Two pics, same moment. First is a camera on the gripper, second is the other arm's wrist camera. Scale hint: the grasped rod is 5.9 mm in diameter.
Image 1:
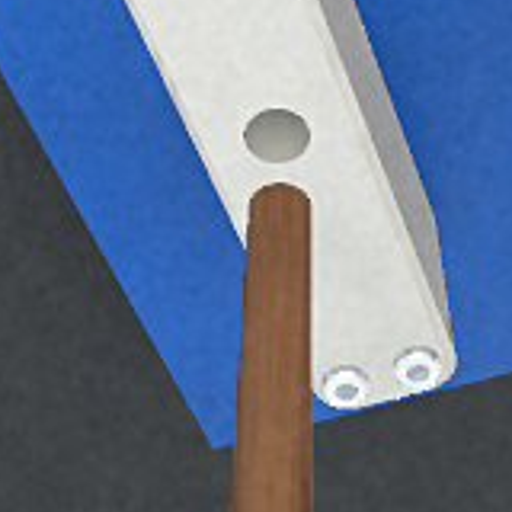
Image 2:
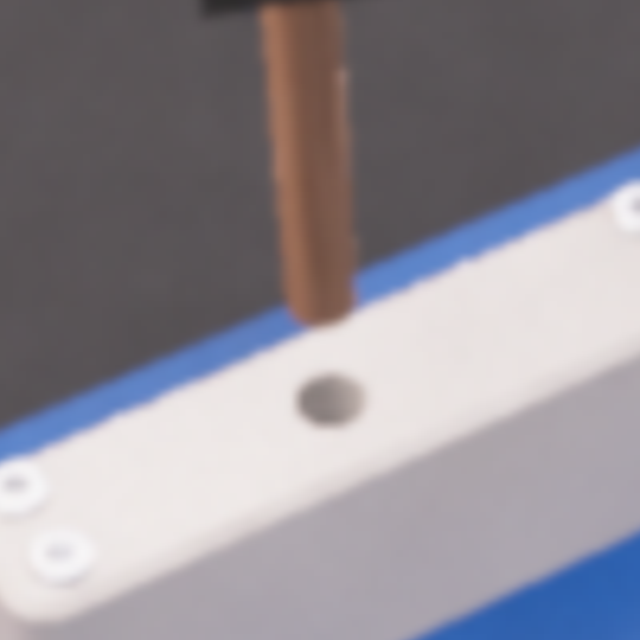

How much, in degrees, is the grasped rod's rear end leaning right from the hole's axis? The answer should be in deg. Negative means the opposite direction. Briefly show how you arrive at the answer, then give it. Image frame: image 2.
Leading end at (322, 303)
30 mm back along its center line: (304, 43)
If it were straight, that would be at (302, 37)
The difference has a component of 1.7 px right
At about 13.08 px/mm, that's 1.7 / 13.08 = 0.1 mm
Its rear end leans asin(0.1 / 30) = 0° that way
So: 0
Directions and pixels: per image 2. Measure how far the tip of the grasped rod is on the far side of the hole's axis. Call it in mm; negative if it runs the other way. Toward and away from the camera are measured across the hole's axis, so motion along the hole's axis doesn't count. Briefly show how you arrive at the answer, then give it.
Image 2: leading end at (322, 303), hole at (330, 400)
Image 1: leading end at (280, 208), hole at (277, 136)
Let g be the gap along the axis, d the offset away from image 2's camera, and s the offset to the right in image 2
s ≈ -0.1 mm
In image 2 it looks 8.0 mm out along the axis: 0.66 g + 0.75 d = 8.0
In image 1 it looks 0.3 mm across the axis (right is positive): 0.99 d - 0.1 s = 0.3
Solving: g = 11.8 mm, d = 0.3 mm
So: 0.3
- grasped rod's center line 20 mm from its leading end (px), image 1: (275, 359)
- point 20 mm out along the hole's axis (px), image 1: (277, 265)
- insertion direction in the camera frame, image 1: [-0.01, -0.60, 0.80]
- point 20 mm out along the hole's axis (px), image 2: (318, 238)
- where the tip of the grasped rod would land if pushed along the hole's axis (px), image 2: (329, 398)
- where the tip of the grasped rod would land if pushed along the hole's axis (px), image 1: (279, 135)
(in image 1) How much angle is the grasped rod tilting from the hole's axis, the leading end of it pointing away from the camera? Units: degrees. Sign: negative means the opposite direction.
0
